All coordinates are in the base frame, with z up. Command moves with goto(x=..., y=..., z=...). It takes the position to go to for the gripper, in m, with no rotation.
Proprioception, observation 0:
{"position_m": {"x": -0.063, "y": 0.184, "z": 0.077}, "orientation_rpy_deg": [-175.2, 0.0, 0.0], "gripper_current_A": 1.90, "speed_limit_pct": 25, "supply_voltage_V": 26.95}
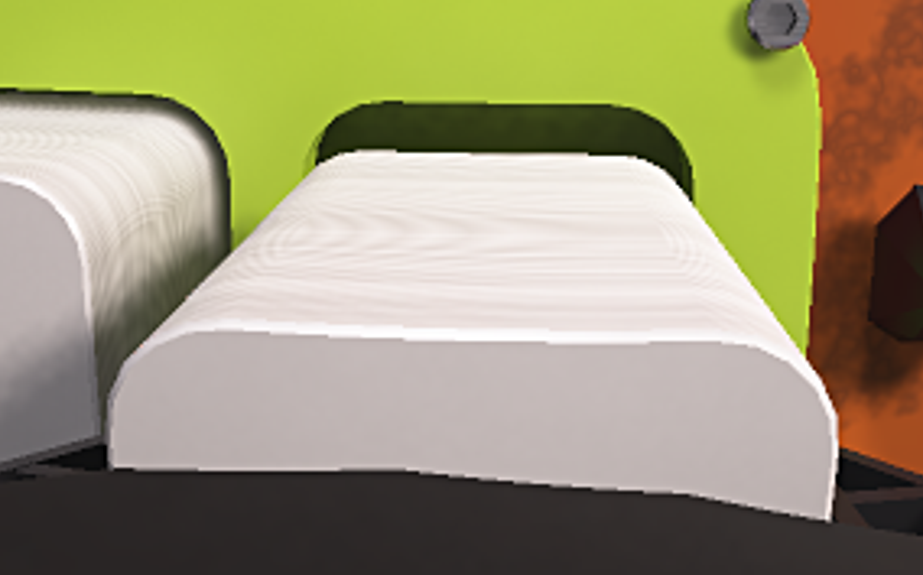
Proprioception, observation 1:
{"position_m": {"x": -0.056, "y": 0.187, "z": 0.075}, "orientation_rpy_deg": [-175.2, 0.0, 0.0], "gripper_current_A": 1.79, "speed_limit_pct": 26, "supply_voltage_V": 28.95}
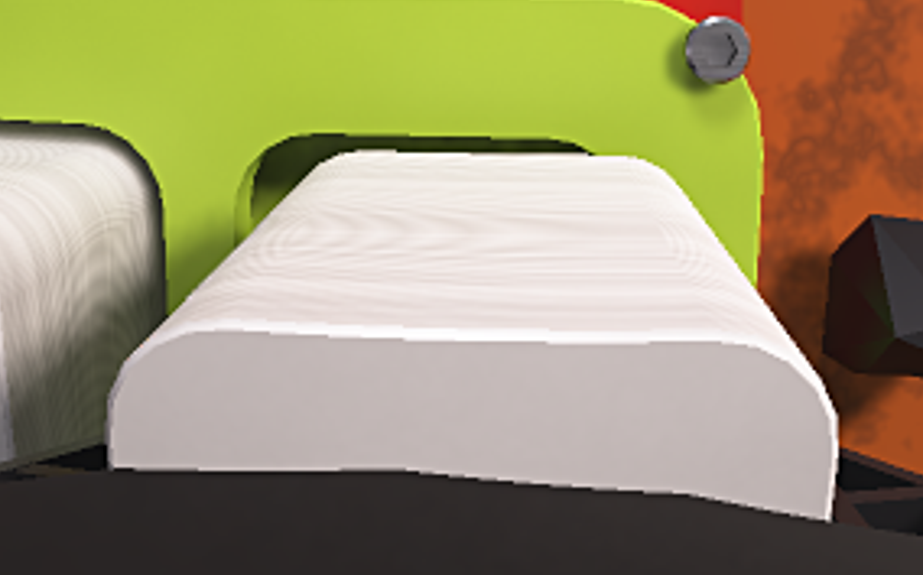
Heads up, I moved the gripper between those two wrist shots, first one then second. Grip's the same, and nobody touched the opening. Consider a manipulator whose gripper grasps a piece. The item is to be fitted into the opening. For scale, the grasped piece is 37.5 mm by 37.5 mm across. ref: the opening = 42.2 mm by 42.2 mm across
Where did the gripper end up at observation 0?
{"x": -0.063, "y": 0.184, "z": 0.077}
